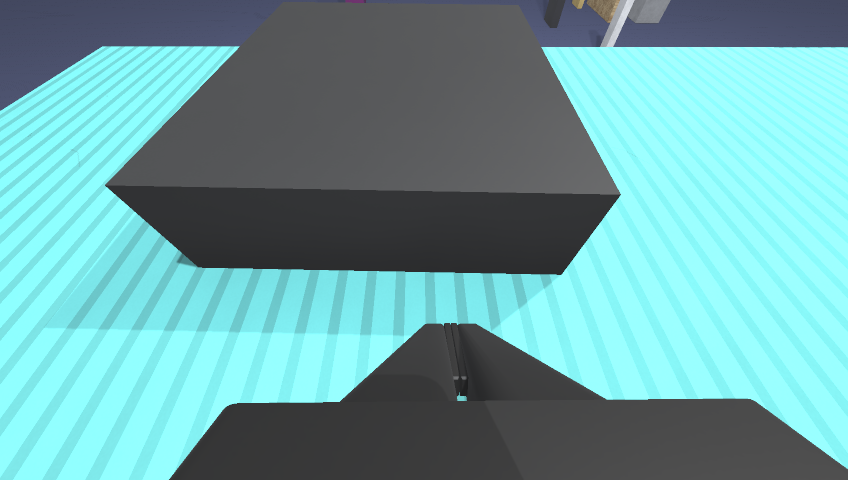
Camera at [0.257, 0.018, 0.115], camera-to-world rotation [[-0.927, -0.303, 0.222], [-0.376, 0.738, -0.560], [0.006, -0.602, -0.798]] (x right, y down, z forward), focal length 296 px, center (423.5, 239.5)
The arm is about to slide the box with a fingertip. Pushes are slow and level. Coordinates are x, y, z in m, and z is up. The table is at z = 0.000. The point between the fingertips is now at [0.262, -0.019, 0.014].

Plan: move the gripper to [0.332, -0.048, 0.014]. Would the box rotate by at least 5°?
Yes.

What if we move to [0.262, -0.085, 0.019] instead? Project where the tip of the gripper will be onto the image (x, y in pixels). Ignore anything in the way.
[498, 195]

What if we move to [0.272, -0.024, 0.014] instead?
[429, 309]
